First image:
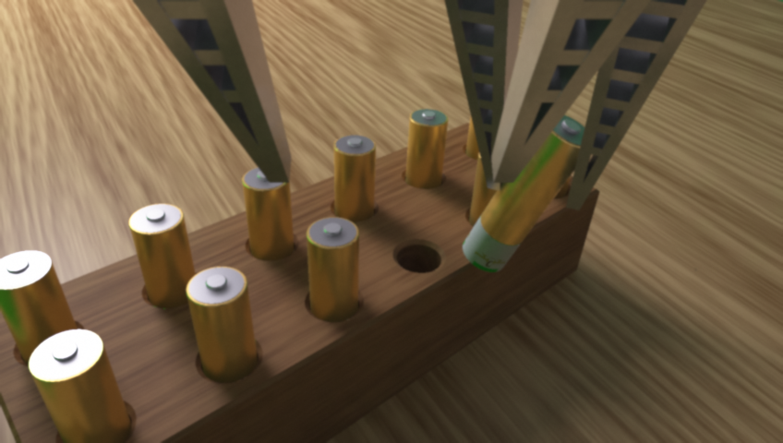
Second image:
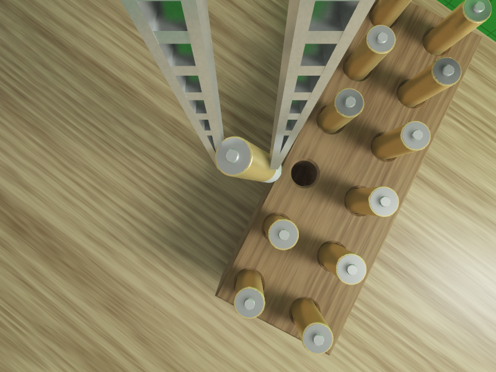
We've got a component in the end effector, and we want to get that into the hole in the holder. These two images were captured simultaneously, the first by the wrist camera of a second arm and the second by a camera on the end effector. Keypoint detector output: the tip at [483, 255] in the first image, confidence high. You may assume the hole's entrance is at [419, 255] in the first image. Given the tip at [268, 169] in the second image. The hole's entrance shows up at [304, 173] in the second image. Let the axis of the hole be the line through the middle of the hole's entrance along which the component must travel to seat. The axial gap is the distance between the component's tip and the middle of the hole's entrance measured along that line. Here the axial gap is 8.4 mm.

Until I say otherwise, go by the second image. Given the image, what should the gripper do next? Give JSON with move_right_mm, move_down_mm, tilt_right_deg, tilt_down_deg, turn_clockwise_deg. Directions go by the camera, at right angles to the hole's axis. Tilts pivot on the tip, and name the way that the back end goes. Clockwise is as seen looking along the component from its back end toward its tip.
{"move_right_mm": 20.9, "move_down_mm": 1.2, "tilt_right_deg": 19, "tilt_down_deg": -1, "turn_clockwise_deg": 0}
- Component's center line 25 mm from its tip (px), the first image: [522, 197]
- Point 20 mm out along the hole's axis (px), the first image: [423, 205]
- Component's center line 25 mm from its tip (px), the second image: [254, 164]
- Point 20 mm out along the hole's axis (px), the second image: [313, 169]
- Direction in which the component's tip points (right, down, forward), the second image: [0.33, 0.03, 0.94]
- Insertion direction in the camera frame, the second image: [0.00, 0.05, 1.00]
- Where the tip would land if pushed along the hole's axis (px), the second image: [267, 171]
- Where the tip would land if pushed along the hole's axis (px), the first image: [479, 275]
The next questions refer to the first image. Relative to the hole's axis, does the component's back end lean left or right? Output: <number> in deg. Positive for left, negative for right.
-19
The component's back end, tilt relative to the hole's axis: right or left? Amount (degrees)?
19° right
